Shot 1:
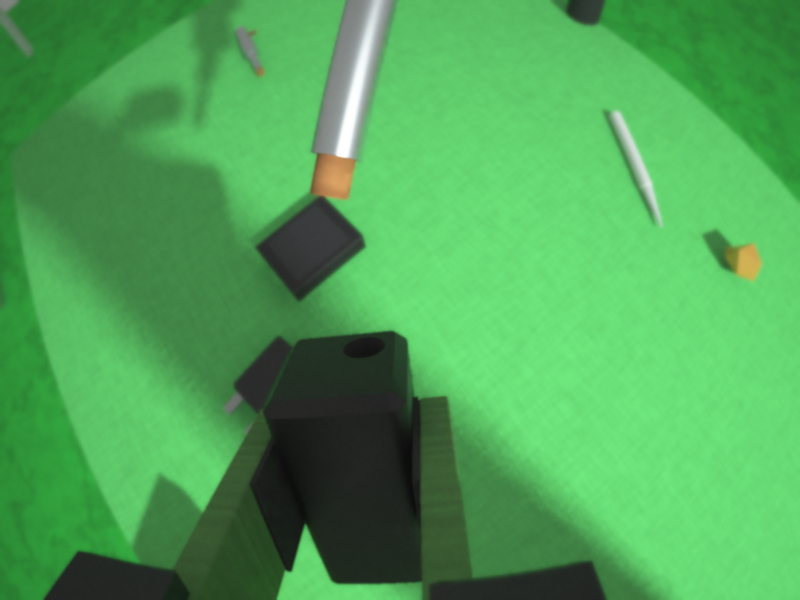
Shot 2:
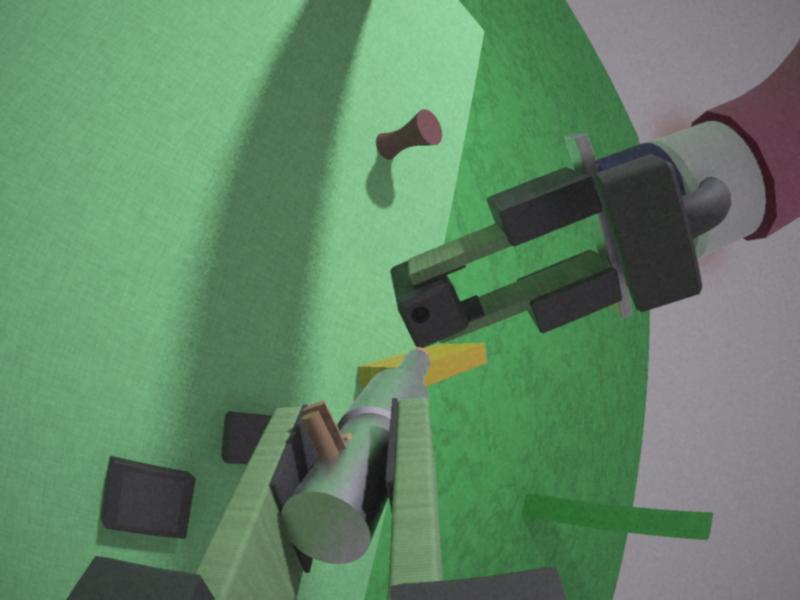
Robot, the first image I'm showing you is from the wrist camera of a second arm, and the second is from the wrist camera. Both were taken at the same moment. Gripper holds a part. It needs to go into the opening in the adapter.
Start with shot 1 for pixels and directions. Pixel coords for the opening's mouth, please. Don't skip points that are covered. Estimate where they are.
(363, 347)
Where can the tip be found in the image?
(328, 196)
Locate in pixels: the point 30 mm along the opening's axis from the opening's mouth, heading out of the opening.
(334, 168)
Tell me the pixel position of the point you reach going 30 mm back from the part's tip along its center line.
(366, 23)
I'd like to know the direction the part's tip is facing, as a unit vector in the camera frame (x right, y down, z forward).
[-0.20, 0.95, 0.24]
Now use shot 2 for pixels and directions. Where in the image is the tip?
(419, 356)
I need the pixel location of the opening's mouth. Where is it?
(420, 315)
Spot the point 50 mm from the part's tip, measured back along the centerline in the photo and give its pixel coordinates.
(388, 415)
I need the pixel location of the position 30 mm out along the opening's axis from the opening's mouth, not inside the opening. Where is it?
(432, 351)
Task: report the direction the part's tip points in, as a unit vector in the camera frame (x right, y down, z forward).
[0.19, -0.15, 0.97]
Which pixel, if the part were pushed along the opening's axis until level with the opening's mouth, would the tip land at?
(411, 325)
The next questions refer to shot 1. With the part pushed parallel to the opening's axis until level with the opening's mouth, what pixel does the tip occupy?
(352, 335)
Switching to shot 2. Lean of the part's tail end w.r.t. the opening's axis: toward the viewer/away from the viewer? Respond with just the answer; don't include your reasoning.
toward
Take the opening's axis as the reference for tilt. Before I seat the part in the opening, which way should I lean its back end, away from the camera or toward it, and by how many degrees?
Away from the camera, by 16.9 degrees.
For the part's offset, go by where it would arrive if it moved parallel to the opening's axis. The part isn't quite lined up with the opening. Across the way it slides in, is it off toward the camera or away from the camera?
away
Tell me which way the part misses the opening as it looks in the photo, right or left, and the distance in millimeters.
Left, 4.3 millimeters
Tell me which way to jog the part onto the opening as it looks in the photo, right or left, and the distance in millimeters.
Right, 4.3 millimeters
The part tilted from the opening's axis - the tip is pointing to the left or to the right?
right
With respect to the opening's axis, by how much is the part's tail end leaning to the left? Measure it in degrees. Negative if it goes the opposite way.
11.4
